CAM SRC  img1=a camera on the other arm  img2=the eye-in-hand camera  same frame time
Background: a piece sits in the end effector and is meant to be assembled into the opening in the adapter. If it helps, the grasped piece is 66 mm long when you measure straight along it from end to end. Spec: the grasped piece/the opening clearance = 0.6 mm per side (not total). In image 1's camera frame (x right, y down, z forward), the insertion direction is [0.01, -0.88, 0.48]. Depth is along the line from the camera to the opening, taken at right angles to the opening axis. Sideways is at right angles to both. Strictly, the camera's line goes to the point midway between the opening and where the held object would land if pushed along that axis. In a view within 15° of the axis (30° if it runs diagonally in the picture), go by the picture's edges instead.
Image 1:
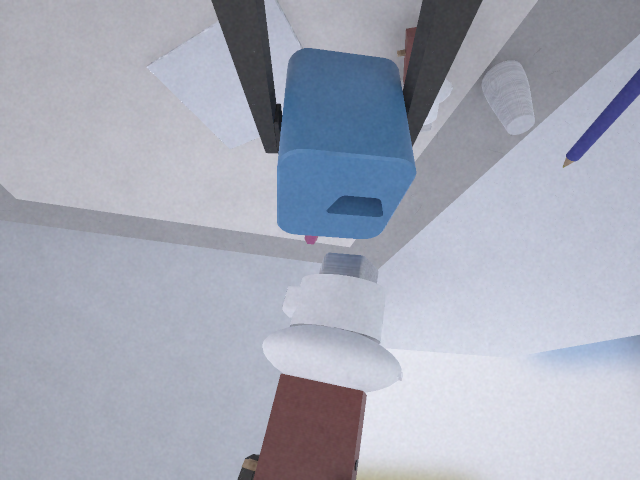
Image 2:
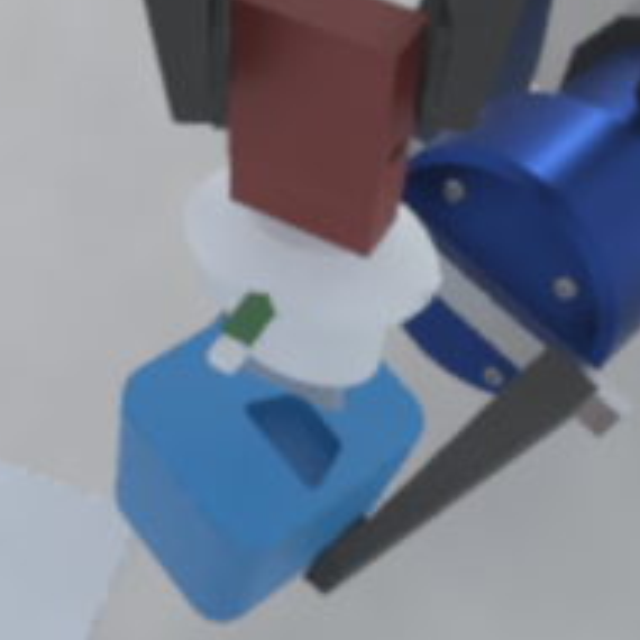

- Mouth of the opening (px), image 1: x=357, y=206
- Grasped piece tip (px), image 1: x=347, y=261
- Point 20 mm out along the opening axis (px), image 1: x=360, y=261
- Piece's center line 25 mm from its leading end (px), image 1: x=331, y=343
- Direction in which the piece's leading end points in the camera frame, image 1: [0.21, -0.85, 0.48]
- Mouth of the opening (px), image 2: x=299, y=433
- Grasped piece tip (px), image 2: x=299, y=370
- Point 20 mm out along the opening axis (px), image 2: x=321, y=380
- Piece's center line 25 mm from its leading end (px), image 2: x=308, y=262
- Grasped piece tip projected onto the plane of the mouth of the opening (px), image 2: x=279, y=422
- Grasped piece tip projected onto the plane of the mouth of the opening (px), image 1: x=345, y=208
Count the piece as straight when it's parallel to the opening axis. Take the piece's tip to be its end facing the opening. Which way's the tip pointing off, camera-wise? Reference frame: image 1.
Away from the camera.
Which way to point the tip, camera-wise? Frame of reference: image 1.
Toward the camera.
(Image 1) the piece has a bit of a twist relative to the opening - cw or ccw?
ccw
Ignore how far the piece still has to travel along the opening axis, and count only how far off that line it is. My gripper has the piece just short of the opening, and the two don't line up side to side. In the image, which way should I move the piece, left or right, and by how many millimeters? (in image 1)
Right, 3.9 mm
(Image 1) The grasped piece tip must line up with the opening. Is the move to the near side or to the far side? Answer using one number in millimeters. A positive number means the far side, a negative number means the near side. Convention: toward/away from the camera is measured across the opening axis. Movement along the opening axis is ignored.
-0.6
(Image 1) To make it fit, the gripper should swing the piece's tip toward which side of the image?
Left
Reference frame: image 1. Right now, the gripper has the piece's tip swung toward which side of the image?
Right
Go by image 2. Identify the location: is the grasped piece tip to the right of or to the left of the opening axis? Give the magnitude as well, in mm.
3.9 mm left
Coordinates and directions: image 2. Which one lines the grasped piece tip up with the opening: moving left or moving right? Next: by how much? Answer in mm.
3.9 mm right
